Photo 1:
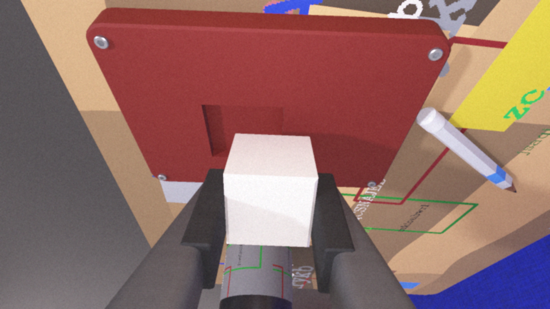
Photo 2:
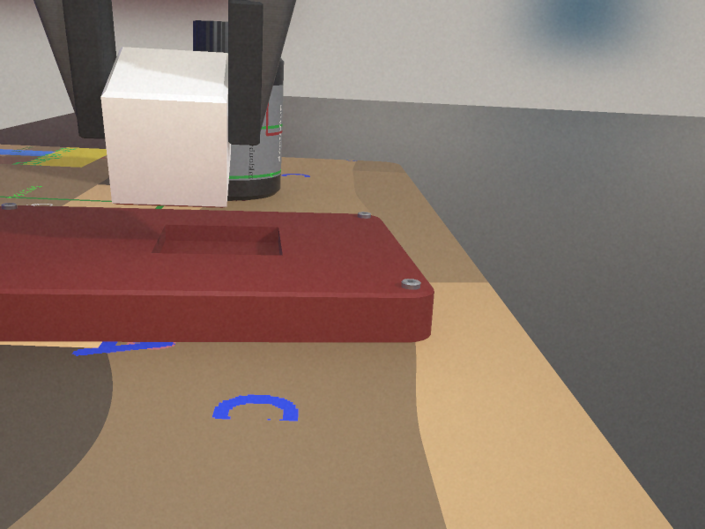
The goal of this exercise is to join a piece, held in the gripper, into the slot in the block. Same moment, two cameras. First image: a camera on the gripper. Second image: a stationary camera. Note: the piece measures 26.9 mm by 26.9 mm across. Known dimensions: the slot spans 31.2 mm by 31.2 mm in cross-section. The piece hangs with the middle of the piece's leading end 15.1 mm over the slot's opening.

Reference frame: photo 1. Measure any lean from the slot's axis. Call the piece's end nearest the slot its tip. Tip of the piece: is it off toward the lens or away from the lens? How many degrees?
Away from the lens, 22°
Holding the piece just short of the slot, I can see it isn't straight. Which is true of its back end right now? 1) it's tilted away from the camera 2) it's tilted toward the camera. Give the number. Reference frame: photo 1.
2
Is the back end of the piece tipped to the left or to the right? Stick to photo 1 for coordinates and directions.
left
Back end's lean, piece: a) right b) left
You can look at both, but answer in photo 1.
b
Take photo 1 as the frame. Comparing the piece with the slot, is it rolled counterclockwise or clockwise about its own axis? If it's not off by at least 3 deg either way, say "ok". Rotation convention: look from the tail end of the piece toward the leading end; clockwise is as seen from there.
ok
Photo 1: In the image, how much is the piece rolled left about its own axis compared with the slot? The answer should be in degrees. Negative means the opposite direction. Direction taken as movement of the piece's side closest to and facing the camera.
0
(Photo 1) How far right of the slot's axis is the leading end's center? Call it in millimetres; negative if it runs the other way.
11
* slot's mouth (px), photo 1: (244, 134)
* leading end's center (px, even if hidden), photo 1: (271, 165)
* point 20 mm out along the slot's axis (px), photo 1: (240, 173)
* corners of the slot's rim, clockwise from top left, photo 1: (201, 104), (284, 107), (280, 158), (212, 156)
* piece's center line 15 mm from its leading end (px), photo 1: (270, 187)
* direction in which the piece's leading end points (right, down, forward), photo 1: [0.01, -0.48, 0.88]
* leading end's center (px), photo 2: (175, 179)
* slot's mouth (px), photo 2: (220, 238)
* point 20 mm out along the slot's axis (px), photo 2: (220, 162)
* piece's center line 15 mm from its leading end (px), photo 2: (172, 126)
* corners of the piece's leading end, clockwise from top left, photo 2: (131, 153), (226, 157), (222, 207), (117, 204)
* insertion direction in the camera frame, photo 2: [-0.05, 0.97, 0.25]
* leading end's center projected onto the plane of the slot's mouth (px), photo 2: (175, 237)
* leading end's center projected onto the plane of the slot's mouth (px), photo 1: (272, 136)
